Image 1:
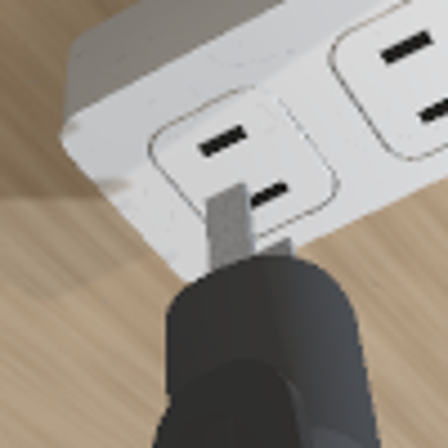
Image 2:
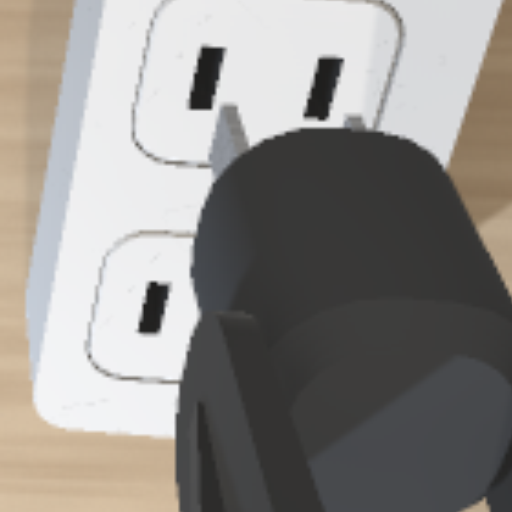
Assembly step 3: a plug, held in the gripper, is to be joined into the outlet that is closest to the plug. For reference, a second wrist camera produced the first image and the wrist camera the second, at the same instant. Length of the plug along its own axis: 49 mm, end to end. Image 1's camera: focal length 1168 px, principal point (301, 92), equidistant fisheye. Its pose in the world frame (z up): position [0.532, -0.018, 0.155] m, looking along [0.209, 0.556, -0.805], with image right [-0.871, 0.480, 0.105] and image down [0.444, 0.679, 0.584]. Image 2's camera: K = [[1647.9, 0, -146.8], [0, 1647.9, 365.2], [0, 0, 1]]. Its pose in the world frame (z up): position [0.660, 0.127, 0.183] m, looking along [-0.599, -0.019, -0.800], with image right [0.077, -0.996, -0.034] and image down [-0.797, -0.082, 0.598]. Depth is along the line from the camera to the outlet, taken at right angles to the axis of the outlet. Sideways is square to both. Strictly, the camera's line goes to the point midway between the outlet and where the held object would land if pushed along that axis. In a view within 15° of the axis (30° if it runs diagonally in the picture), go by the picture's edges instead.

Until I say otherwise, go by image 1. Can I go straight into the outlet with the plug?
Yes. It's lined up and straight, so guide it straight in.
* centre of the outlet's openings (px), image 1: (244, 169)
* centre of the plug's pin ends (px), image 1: (249, 220)
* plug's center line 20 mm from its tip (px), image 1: (261, 323)
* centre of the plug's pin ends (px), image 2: (283, 135)
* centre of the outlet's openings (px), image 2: (264, 83)
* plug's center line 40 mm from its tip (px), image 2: (368, 370)
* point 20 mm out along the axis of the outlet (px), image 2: (298, 178)
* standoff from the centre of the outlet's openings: 11.4 mm
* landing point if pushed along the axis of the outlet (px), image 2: (264, 83)
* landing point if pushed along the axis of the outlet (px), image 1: (244, 169)
